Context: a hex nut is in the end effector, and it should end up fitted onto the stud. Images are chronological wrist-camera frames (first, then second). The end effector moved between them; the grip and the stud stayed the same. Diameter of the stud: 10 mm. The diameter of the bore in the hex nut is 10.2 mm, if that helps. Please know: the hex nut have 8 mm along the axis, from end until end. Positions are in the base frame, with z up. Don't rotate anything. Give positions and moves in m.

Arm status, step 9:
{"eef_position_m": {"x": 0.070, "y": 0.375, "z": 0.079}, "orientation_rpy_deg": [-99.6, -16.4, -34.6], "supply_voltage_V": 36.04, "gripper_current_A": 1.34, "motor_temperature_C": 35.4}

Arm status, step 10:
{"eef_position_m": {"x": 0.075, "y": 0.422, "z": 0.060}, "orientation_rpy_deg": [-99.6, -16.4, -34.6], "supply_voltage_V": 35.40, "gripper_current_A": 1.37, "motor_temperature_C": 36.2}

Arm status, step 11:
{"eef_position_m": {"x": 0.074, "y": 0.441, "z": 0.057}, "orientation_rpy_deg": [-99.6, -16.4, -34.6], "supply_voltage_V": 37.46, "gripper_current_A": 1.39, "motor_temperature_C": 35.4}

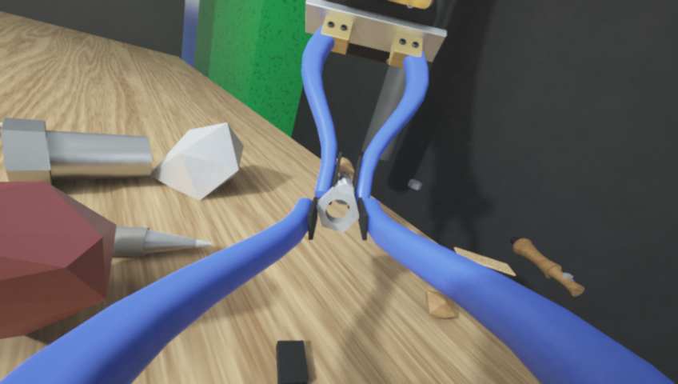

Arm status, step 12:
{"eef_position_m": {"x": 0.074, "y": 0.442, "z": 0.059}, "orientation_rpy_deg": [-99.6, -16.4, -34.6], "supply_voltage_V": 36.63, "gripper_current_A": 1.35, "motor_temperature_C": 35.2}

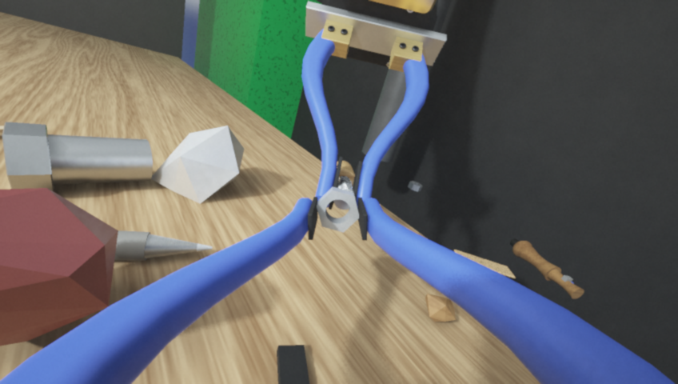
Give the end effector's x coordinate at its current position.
0.074
